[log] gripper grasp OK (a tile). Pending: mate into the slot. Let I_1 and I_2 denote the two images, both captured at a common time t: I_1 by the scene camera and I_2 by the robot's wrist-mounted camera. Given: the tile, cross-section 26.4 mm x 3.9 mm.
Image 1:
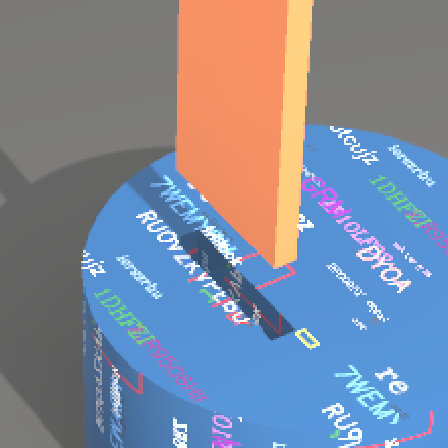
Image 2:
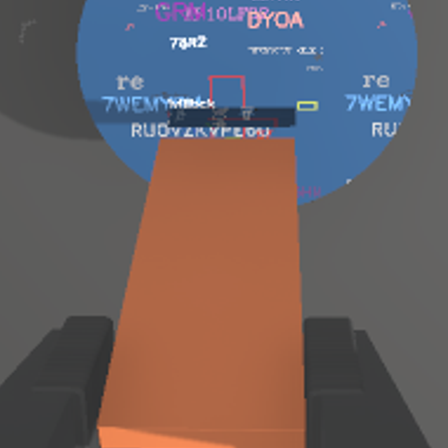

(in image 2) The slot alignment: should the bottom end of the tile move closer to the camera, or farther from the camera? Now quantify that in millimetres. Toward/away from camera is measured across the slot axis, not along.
Closer, 0.1 mm
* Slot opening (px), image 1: (234, 283)
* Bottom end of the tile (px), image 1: (235, 214)
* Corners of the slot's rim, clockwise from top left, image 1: (173, 239), (198, 229), (296, 330), (271, 340)
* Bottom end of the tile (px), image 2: (227, 146)
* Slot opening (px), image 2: (231, 117)
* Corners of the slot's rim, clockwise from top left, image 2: (166, 108), (295, 107), (295, 126), (167, 127)
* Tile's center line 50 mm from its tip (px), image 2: (214, 292)
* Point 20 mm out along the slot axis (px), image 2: (227, 161)
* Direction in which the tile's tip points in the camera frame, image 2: [0.01, -0.45, 0.89]
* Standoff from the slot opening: 13.4 mm
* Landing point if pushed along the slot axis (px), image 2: (230, 117)
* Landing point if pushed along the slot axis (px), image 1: (232, 283)
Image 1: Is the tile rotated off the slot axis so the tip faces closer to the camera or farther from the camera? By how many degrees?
0 deg
